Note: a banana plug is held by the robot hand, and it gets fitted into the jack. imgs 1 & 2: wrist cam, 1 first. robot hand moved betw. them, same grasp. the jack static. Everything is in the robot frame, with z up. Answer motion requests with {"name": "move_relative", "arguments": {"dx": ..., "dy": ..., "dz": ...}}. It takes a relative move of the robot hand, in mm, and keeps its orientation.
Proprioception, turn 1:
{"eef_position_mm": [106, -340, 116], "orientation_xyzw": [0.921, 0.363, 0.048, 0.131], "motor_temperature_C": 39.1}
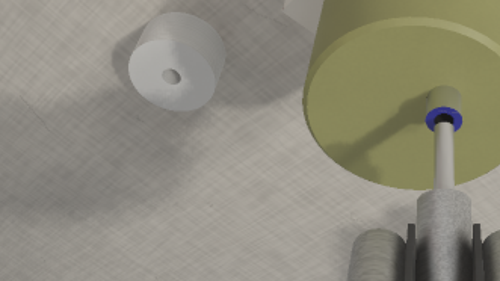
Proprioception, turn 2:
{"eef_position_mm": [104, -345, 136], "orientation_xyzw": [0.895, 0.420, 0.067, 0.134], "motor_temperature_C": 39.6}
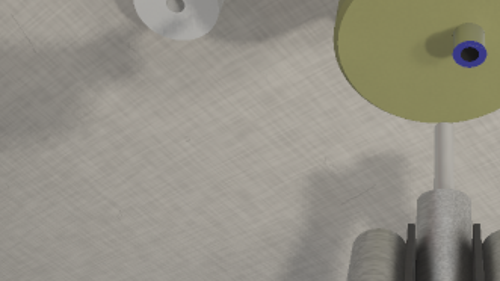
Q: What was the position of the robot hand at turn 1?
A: [106, -340, 116]
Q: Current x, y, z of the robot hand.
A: [104, -345, 136]
